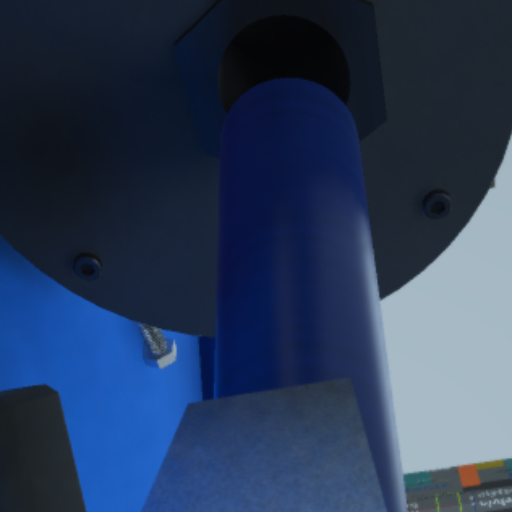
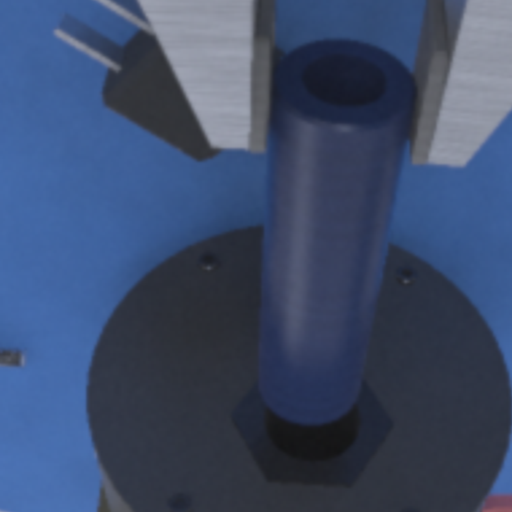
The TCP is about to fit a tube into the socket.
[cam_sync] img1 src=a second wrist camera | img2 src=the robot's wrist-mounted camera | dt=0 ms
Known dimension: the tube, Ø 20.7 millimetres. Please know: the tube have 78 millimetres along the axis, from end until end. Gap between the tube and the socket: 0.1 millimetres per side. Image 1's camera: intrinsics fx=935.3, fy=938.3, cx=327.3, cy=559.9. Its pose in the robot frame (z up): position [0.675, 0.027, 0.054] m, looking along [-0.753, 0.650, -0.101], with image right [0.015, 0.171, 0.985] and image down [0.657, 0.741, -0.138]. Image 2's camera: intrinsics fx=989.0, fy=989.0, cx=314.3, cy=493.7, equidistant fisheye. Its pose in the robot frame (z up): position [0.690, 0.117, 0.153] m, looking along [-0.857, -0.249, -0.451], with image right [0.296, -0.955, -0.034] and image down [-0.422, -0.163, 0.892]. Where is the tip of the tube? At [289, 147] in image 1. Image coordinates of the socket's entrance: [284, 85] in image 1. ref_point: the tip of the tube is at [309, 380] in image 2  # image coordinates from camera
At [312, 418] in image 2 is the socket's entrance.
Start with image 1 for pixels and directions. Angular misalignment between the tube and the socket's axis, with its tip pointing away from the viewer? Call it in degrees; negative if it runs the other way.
0
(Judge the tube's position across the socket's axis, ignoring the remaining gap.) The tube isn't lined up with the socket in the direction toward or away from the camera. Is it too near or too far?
Too far
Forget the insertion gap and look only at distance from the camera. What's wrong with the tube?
Too far from the camera.
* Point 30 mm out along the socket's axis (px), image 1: [290, 196]
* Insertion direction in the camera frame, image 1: [-0.05, -0.81, 0.58]
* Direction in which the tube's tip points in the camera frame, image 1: [-0.05, -0.81, 0.58]
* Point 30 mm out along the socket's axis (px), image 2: [322, 337]
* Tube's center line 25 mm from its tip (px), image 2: [317, 305]
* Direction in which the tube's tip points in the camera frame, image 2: [-0.07, 0.45, 0.89]
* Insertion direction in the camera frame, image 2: [-0.07, 0.45, 0.89]
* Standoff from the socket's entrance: 14.9 mm
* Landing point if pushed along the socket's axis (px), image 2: [304, 418]
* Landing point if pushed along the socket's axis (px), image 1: [286, 95]
